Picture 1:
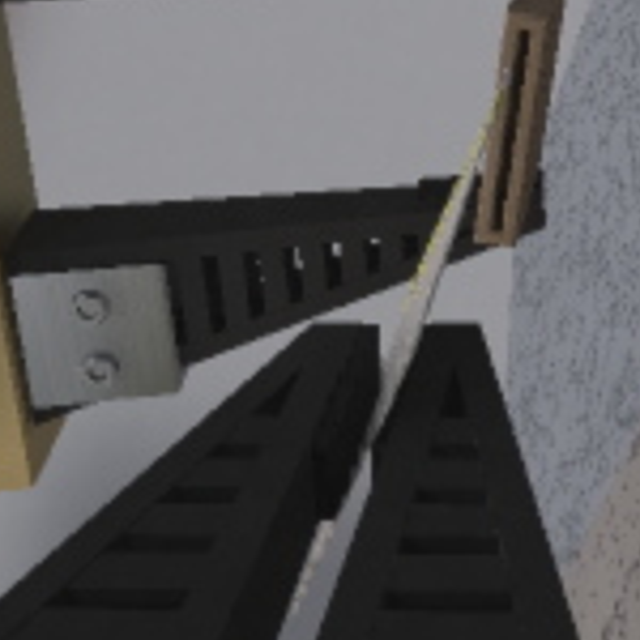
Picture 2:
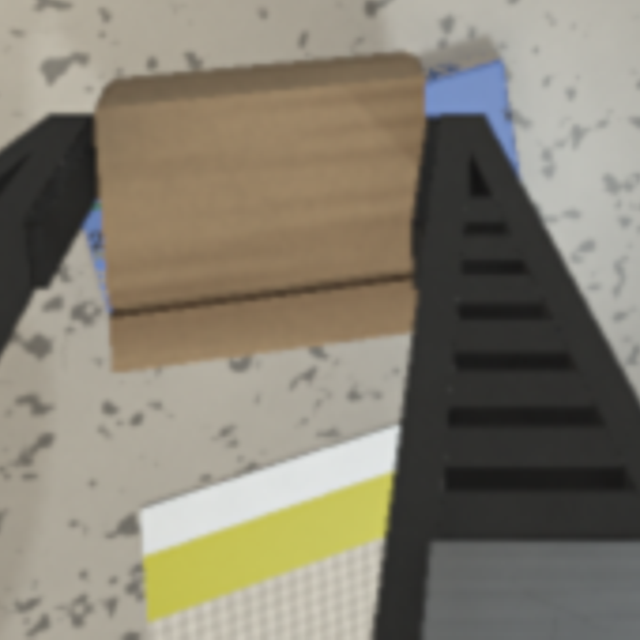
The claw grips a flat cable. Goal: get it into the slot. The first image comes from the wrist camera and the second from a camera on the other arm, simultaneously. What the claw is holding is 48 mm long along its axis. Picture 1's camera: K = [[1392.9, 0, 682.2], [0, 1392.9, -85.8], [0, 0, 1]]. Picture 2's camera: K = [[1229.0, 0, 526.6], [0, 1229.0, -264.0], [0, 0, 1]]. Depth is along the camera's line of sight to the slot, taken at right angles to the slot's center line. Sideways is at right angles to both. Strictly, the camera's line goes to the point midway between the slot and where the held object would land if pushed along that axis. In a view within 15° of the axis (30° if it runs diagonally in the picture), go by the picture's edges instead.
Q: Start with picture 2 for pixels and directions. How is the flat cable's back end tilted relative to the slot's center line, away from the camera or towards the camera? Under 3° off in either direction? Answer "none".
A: none
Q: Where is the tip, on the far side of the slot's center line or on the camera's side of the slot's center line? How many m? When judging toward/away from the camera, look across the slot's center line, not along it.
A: 0.003 m to the camera's side
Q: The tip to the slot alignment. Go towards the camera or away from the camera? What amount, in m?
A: 0.003 m away
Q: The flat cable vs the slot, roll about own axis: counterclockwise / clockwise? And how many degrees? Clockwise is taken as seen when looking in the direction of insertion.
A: 15° clockwise
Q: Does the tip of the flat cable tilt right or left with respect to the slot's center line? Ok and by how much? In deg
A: 0°
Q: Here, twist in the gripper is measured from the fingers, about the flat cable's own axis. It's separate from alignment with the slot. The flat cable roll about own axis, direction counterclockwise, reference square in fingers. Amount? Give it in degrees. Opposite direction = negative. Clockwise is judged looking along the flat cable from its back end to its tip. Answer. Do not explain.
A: -24
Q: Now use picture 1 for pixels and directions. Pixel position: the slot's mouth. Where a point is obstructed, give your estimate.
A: [510, 133]
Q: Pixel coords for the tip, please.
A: [465, 168]
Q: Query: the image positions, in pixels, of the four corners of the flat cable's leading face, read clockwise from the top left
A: [505, 74], [509, 76], [427, 258], [423, 256]
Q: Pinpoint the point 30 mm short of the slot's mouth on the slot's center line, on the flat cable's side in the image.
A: [459, 277]
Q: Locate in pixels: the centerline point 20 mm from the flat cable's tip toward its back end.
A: [428, 270]
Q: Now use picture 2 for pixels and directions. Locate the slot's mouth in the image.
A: [277, 338]
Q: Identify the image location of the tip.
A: [279, 462]
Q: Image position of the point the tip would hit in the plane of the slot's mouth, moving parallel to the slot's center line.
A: [273, 360]
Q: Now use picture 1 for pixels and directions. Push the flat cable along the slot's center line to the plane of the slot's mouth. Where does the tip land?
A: [480, 131]
